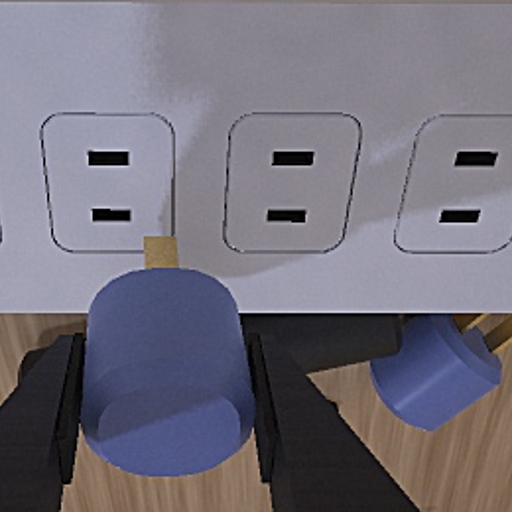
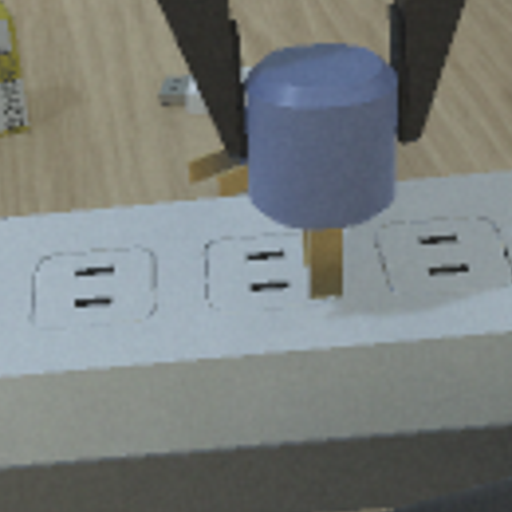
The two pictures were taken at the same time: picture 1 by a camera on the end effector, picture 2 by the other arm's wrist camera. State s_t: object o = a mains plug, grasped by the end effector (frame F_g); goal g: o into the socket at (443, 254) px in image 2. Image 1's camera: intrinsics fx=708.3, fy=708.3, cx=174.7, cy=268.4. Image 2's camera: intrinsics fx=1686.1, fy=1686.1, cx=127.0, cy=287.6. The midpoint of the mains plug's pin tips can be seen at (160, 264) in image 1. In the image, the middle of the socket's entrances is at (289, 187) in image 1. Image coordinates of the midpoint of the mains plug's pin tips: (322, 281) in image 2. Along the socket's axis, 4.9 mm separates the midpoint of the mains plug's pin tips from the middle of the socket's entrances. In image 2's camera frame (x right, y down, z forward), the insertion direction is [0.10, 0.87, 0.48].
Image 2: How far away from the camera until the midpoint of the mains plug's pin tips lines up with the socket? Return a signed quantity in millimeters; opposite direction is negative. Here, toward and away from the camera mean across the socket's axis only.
18
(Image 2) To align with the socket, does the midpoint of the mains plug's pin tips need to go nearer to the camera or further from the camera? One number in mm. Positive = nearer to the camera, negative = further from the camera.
-18
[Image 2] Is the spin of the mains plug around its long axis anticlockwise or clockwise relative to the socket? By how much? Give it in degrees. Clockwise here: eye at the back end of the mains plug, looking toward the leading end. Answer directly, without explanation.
0.0°
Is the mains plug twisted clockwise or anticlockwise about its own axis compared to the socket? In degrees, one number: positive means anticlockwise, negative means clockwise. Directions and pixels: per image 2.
0.0
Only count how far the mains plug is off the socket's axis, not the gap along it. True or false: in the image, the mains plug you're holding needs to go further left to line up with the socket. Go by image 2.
False
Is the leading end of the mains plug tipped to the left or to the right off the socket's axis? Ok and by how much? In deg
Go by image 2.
left, 2.3°
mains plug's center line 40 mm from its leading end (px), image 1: (168, 413)
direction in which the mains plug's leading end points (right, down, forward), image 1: [-0.05, -0.58, 0.81]
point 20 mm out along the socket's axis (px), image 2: (441, 163)
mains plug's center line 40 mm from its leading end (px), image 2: (320, 86)
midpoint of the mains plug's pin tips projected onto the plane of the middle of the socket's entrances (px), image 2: (323, 303)
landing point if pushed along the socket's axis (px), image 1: (160, 251)
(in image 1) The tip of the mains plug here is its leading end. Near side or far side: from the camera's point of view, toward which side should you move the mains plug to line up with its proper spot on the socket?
Near side
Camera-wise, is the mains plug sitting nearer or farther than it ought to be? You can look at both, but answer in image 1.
farther
